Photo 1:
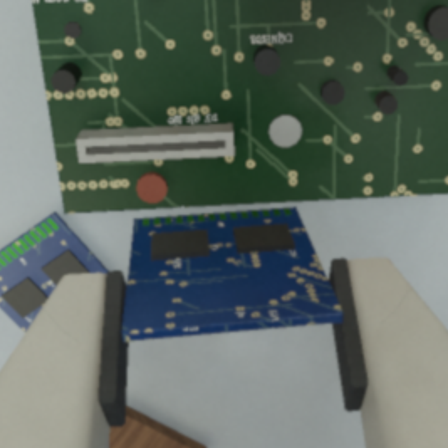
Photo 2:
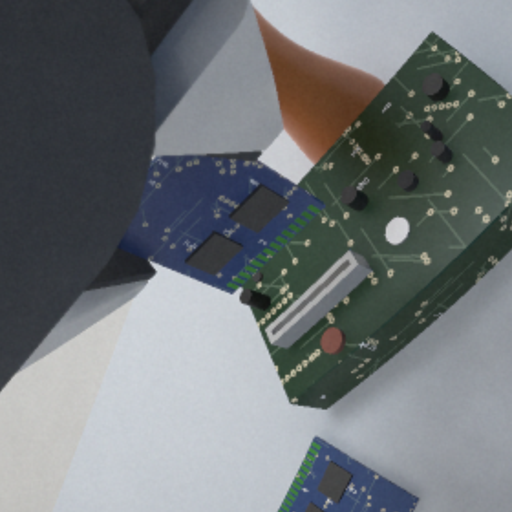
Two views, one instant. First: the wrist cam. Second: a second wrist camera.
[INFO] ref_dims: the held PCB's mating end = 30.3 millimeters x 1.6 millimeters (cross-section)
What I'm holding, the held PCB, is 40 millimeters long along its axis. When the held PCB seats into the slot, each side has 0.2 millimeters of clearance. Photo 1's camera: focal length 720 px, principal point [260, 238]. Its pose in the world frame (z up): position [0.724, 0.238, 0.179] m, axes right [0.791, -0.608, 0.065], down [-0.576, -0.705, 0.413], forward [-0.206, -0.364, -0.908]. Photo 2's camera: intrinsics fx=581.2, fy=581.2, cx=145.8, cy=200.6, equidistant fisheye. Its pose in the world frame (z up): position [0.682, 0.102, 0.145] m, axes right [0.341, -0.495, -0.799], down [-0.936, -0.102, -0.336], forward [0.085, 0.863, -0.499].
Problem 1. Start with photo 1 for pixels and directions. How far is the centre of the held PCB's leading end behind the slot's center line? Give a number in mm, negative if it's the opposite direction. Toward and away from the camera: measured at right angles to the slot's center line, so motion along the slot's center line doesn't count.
2.9
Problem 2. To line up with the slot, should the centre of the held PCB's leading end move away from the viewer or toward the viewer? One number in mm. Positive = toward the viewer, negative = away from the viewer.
2.9
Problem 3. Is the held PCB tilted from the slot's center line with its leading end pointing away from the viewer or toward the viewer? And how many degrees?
0°
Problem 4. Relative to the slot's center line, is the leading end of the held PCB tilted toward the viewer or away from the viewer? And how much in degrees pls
0°
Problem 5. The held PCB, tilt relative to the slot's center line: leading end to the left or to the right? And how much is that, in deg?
left, 3°
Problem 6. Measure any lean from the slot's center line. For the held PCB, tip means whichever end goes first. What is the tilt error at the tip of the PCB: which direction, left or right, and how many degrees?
Left, 3°
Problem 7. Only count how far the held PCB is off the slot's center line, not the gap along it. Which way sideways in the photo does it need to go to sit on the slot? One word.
left
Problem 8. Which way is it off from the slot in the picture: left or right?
Right
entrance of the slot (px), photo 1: [155, 147]
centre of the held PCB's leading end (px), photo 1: [215, 216]
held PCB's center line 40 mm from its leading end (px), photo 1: [234, 327]
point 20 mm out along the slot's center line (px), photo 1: [149, 178]
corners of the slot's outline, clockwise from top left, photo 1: [85, 146], [225, 140], [225, 148], [86, 155]
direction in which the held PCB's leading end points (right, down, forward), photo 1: [-0.12, -0.41, 0.90]
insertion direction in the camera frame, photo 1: [-0.06, -0.41, 0.91]
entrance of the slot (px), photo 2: [309, 298]
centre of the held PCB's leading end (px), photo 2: [276, 250]
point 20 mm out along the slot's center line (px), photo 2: [259, 280]
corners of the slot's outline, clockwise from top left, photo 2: [271, 330], [347, 258], [350, 263], [273, 335]
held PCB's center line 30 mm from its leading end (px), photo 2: [178, 200]
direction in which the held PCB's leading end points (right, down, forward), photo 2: [0.77, 0.37, 0.52]
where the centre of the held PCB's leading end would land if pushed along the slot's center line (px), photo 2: [350, 281]
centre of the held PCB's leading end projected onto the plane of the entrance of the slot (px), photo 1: [214, 166]
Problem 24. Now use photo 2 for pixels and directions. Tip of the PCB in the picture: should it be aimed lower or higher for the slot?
higher
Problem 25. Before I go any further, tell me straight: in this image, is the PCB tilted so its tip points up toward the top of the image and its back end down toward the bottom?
No
